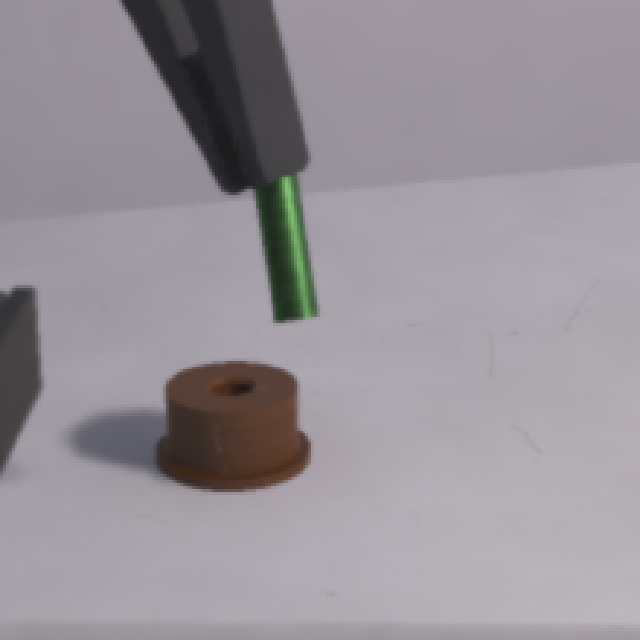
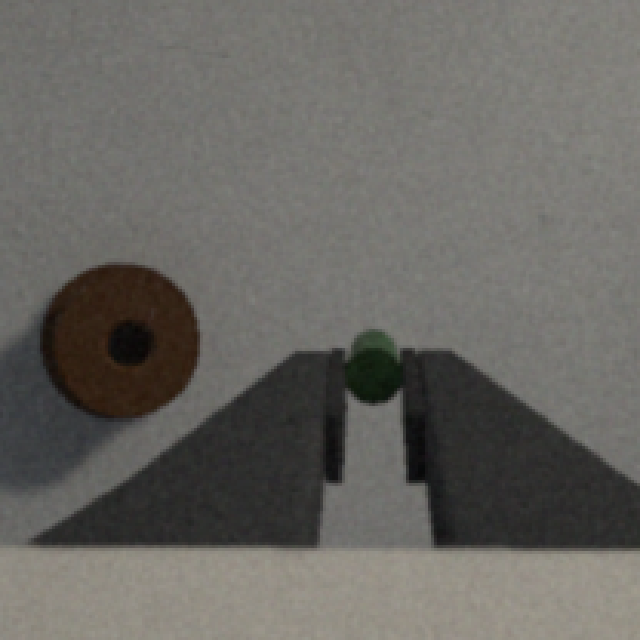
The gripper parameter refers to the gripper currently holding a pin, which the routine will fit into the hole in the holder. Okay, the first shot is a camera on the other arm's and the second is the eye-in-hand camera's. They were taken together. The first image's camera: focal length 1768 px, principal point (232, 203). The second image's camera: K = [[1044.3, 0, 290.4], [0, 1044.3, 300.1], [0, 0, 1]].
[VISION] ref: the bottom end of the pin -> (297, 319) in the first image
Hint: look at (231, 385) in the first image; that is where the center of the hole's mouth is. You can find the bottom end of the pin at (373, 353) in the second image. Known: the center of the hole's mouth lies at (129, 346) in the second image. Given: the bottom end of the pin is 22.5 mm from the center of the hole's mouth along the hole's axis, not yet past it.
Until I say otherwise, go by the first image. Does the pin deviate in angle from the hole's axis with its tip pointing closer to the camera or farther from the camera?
closer
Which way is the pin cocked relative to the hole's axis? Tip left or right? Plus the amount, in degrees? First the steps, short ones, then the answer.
Tip at (297, 319)
10 mm back along its center line: (286, 252)
If it were straight, that would be at (295, 254)
The difference has a component of 8.8 px left
At about 6.88 px/mm, that's 8.8 / 6.88 = 1.3 mm
Its rear end leans asin(1.3 / 10) = 7° that way, so its tip points right
=> right, 7°
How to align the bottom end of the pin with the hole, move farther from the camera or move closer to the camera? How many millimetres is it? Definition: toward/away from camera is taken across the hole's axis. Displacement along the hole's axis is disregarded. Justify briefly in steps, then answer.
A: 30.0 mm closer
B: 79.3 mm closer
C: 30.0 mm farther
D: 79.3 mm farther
Tip at (297, 319), hole at (231, 385)
Gap along the axis ≈ 22.5 mm
Pushed straight in, it lands at (300, 460)
Its miss has a component of 76.6 px closer to the camera
Scale that way ≈ 2.55 px/mm
Offset = 76.6 / 2.55 = 30.0 mm
=> C
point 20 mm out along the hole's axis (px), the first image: (227, 271)
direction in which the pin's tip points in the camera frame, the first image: [0.15, 0.99, -0.04]
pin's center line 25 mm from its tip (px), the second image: (373, 372)
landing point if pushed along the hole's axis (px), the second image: (325, 343)
